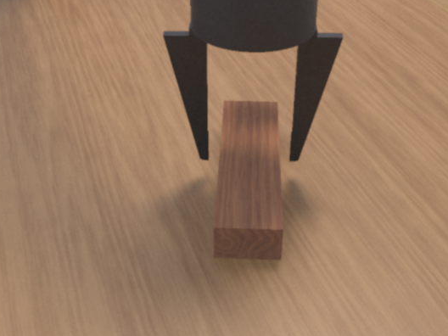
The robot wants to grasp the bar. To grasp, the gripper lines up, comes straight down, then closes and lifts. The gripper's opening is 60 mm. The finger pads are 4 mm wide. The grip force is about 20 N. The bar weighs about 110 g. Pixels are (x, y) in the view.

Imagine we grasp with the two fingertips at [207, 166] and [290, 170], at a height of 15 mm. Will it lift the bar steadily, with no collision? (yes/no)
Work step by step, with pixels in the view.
Way in: clear.
The fingers overlap it by 10 mm from their tips.
Width at the pads: 43 mm
Once gripped, the pads press on it head-on.
Weight: about 110 g
Center of mass: [249, 171], 2 mm horizontally from the middle of where it's gripped
The pads can hold that.
Answer: yes
